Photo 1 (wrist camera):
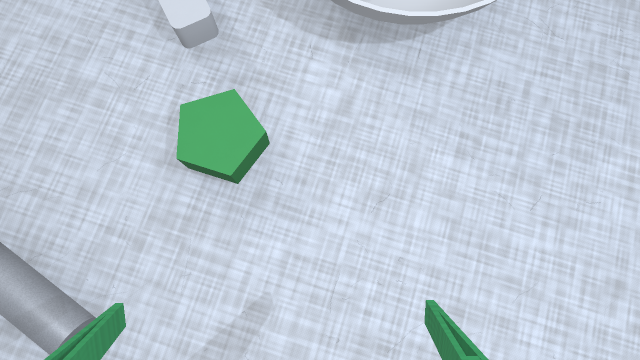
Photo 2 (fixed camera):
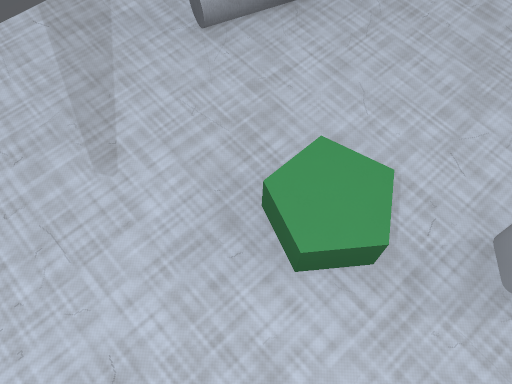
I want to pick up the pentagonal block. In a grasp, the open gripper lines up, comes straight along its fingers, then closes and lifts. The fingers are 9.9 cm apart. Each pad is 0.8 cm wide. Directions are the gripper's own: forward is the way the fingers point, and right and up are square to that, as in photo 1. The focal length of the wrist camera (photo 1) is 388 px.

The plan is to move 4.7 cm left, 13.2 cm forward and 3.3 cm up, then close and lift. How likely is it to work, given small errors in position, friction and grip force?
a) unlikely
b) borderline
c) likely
c

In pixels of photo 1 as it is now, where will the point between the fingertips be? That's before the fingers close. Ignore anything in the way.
(219, 154)

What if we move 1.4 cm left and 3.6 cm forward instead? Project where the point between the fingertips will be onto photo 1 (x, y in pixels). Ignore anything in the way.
(250, 266)

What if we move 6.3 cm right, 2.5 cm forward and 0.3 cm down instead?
(439, 283)

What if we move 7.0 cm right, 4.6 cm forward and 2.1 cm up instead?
(444, 211)

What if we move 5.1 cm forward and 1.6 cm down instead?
(286, 285)
